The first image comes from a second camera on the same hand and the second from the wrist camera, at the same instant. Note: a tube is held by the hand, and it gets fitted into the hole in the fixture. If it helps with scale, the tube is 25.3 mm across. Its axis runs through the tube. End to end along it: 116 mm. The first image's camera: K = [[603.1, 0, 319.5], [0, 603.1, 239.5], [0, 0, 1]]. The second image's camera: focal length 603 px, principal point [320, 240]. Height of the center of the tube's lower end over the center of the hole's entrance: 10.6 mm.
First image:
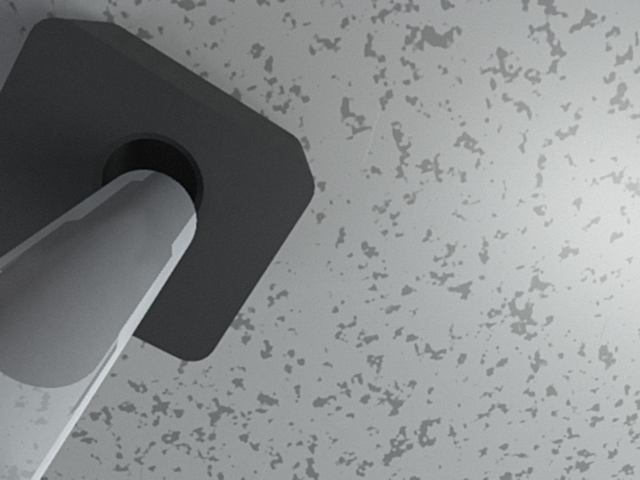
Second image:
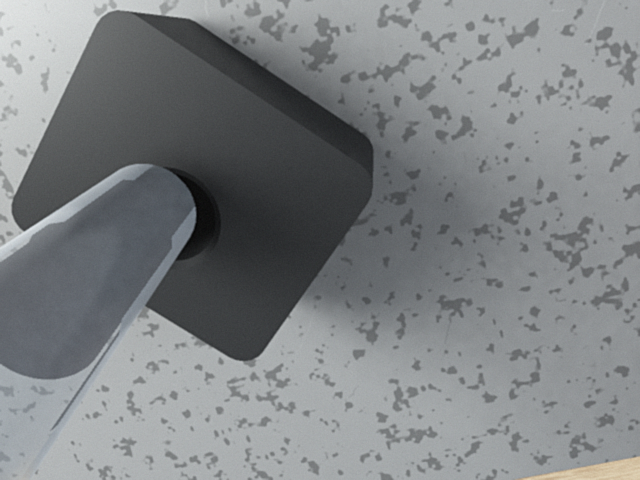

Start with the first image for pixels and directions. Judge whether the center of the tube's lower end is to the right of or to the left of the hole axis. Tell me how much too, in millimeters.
right, 1.4 mm
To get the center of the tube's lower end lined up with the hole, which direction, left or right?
left
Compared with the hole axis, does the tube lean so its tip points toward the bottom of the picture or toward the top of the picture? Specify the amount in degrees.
0°
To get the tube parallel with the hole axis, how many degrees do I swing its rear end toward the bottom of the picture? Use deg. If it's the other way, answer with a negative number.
0
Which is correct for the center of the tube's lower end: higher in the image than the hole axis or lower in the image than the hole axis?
lower
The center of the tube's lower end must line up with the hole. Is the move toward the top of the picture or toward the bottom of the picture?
up
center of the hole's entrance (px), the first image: [148, 186]
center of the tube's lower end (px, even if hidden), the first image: [148, 216]
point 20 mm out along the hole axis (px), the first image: [133, 206]
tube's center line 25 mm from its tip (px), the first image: [118, 248]
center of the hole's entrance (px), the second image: [168, 219]
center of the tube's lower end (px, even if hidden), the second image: [148, 210]
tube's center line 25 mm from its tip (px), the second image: [117, 241]
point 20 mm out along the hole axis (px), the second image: [142, 242]
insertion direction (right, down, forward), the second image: [0.09, -0.31, 0.95]
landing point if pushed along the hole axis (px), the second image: [161, 200]
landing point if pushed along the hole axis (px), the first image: [155, 205]
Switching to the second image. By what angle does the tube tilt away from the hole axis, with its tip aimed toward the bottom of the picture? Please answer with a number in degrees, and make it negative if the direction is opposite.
0
